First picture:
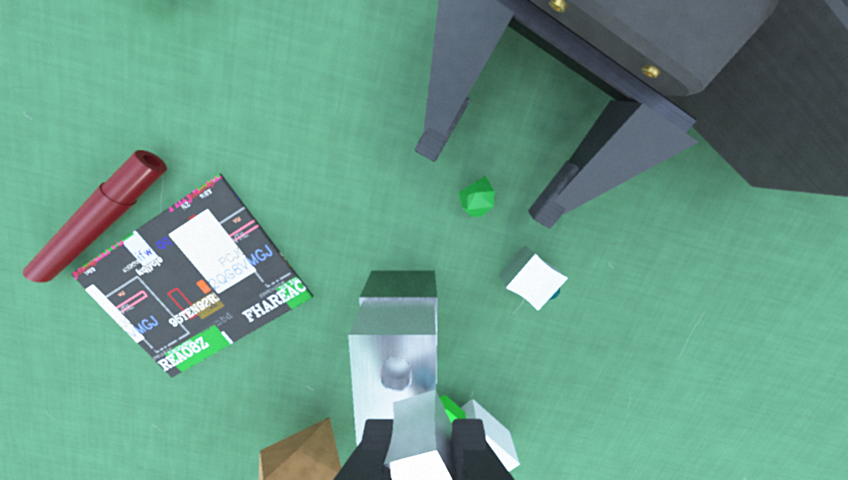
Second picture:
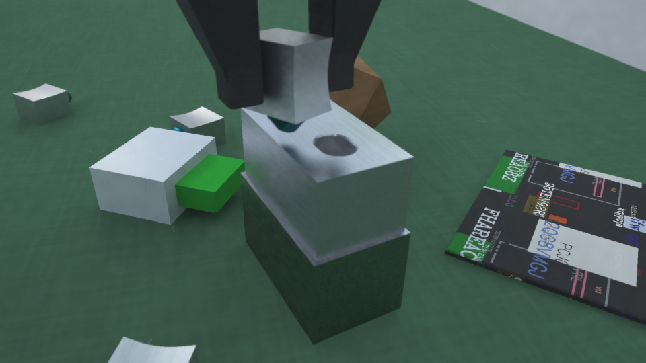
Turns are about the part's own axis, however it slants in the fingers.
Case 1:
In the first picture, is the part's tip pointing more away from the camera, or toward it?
away

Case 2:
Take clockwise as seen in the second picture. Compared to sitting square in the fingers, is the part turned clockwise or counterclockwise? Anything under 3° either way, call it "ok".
counterclockwise

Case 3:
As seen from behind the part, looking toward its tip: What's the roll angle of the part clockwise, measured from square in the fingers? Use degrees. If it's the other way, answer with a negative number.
-22

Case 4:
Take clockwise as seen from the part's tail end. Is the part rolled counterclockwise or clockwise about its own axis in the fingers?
counterclockwise
